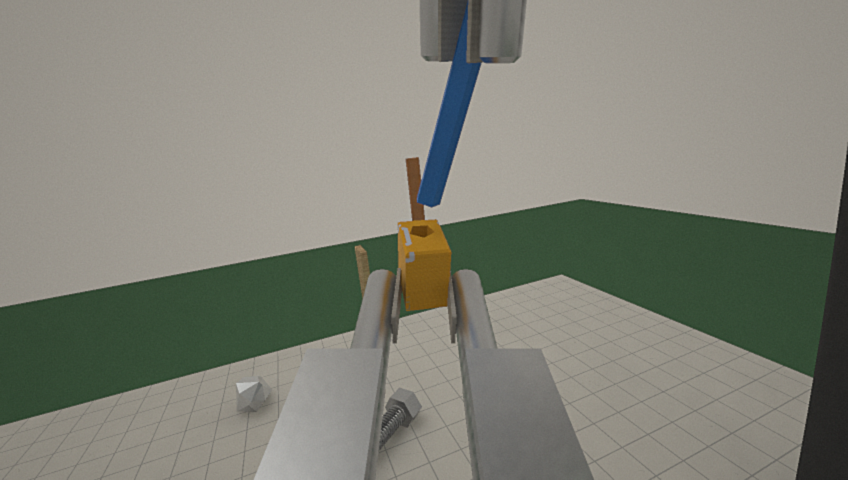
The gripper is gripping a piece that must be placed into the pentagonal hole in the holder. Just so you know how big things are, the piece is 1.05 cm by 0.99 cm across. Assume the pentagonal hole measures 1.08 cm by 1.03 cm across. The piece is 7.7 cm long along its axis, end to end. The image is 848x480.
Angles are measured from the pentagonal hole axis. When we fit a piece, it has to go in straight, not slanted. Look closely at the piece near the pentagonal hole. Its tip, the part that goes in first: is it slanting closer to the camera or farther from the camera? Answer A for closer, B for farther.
A
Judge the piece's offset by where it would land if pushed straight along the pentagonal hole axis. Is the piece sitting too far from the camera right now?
Yes
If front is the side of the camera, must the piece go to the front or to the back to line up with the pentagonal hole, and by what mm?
To the front, 4.2 mm.
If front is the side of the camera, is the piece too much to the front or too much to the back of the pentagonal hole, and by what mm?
Too much to the back, 4.2 mm.
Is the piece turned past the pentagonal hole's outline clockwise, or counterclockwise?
counterclockwise
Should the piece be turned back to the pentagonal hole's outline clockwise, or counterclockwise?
clockwise
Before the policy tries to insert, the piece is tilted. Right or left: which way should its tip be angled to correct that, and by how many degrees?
Right, 13 degrees
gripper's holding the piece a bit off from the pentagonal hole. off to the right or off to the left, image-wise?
to the right
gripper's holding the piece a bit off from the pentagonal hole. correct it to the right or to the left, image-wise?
to the left
